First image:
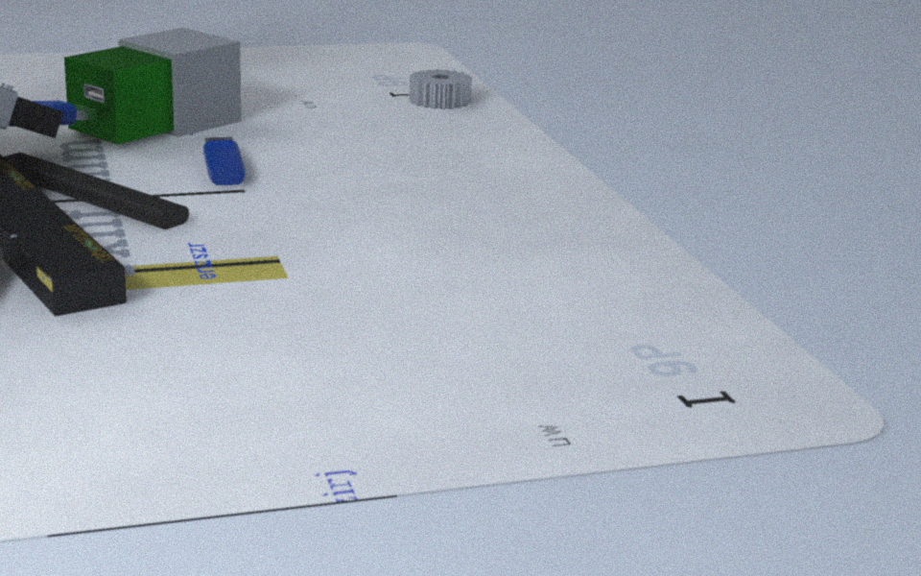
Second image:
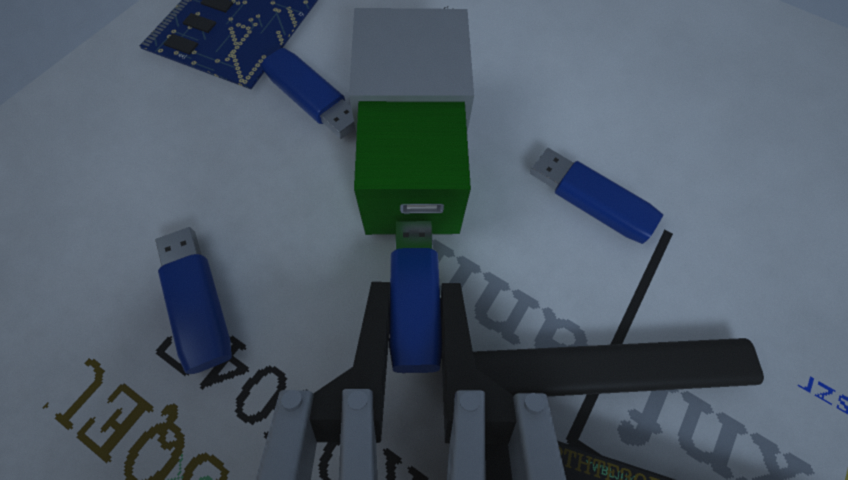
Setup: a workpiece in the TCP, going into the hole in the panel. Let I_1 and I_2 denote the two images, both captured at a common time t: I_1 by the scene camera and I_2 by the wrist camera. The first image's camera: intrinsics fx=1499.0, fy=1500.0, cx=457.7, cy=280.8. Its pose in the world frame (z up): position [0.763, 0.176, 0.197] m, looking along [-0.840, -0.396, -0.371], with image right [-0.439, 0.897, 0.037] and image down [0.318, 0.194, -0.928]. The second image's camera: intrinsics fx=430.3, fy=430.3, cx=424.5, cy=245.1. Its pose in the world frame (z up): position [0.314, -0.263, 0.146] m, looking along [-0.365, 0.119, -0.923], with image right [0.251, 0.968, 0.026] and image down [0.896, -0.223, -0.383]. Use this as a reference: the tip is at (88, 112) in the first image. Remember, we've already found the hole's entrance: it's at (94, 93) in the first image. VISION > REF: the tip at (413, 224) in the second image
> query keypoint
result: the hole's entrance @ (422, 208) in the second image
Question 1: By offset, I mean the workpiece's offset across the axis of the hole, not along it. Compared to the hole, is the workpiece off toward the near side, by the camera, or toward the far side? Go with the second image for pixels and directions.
Toward the far side, 9 mm.

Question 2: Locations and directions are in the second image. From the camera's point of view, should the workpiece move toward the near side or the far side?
Toward the near side.

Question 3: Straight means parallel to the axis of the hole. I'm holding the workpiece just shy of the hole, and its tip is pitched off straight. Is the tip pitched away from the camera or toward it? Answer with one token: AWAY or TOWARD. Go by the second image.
AWAY

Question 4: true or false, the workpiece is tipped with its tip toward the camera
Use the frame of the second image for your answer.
false
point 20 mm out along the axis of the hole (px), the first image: (56, 101)
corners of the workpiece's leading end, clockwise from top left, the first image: (80, 104), (97, 109), (96, 119), (79, 114)
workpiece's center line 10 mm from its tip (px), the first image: (70, 112)
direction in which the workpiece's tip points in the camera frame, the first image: [0.62, -0.11, 0.78]
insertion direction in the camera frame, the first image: [0.64, -0.26, 0.72]
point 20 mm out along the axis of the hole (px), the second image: (423, 267)
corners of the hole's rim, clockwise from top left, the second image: (402, 205), (441, 204), (440, 212), (402, 212)
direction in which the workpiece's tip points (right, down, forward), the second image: [-0.03, -0.85, 0.53]
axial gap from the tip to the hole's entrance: 1 mm
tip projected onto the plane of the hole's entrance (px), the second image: (413, 220)
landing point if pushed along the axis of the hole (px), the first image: (91, 111)
